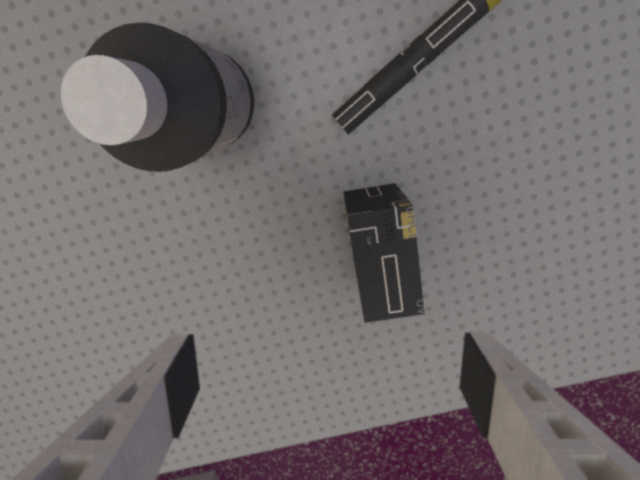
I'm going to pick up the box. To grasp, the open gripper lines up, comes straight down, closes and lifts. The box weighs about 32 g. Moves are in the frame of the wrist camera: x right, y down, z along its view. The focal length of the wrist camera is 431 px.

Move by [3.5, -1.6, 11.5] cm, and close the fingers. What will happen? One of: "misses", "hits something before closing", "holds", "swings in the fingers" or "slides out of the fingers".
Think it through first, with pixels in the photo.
Open fingertips: [325, 269] and [457, 268]
Their height above the table: 6.3 cm
Way in: clear.
Between the pads: nothing. They close 0.2 cm short of it.
Answer: misses
